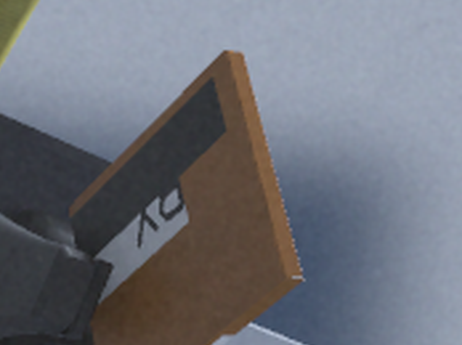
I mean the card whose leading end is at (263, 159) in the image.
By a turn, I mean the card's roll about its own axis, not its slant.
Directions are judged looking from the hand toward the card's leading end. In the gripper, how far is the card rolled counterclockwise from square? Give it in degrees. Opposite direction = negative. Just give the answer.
-23
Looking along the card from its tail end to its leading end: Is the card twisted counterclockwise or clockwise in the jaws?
clockwise
